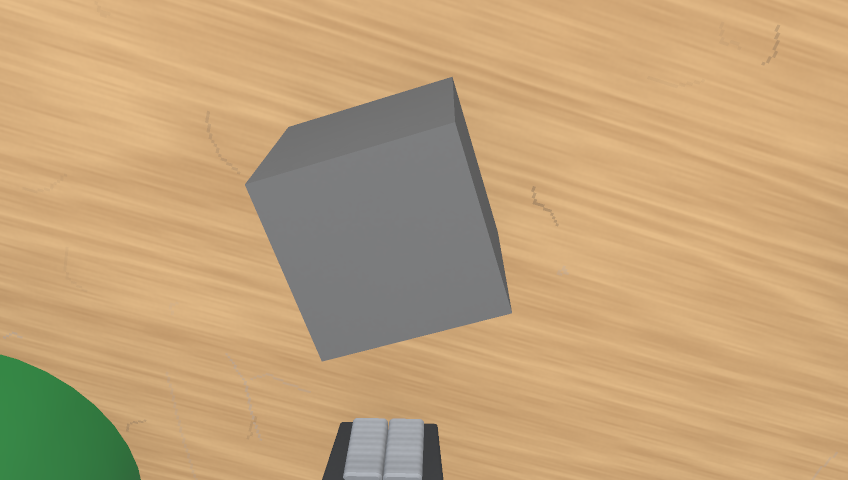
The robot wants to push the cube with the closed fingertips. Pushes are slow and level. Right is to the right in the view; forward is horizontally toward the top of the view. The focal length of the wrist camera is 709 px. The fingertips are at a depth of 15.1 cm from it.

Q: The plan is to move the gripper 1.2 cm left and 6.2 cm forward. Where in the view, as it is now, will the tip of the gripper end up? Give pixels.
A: (314, 174)

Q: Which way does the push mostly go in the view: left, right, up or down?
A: up

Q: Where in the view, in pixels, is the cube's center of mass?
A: (390, 211)

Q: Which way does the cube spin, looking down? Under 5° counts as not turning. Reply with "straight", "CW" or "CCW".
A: CW
